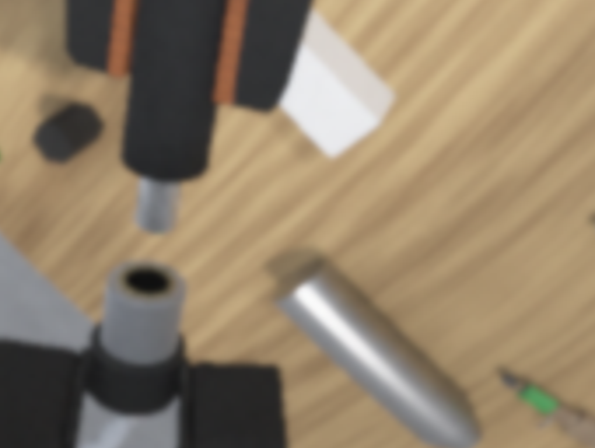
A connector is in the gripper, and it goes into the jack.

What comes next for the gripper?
It's lined up and straight, so guide it straight in.
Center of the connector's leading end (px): [155, 226]
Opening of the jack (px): [147, 281]
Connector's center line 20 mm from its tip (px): [172, 100]
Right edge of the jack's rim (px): [170, 284]
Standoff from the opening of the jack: 10 mm
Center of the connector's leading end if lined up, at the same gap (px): [155, 225]
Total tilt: 0.4 degrees
